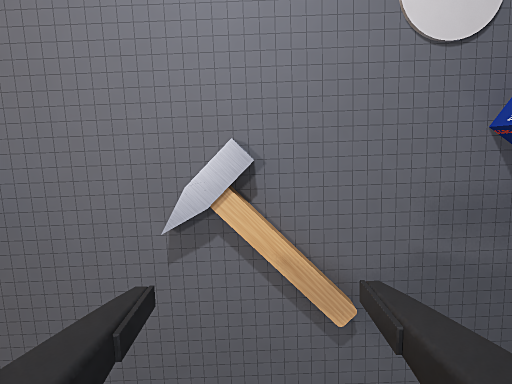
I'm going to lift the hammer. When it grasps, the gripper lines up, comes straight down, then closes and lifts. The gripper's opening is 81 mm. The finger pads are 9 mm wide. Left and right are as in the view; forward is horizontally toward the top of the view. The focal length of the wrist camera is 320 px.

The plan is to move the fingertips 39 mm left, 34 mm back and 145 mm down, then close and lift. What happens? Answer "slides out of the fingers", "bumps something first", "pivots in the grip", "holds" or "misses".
bumps something first

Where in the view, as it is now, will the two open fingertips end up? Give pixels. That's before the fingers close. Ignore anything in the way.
(163, 255) and (257, 252)

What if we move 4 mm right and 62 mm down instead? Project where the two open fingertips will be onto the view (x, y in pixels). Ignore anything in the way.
(194, 247) and (332, 243)

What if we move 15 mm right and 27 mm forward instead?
(191, 229) and (401, 224)

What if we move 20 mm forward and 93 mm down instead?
(196, 203) and (315, 200)

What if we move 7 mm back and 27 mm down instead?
(173, 282) and (340, 278)

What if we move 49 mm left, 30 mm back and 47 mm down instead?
(95, 308) and (240, 304)

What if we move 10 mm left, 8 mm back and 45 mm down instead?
(162, 270) and (313, 267)

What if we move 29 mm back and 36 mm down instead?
(178, 316) and (334, 312)

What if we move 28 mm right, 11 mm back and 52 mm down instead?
(234, 271) and (378, 268)
